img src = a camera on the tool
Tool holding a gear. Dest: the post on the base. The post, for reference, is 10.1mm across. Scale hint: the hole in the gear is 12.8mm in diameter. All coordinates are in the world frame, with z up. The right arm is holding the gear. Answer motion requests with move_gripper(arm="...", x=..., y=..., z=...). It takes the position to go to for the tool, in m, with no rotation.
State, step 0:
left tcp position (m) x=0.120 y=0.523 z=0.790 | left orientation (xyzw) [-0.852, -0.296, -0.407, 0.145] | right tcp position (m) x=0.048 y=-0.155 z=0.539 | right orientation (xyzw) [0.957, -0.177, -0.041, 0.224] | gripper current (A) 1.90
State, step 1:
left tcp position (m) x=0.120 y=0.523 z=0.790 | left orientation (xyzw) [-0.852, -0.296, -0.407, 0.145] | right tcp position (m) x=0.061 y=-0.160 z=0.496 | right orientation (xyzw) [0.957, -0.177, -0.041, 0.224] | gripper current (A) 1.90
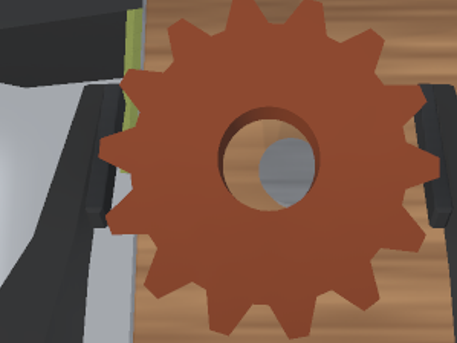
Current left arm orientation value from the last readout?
[-0.852, -0.296, -0.407, 0.145]
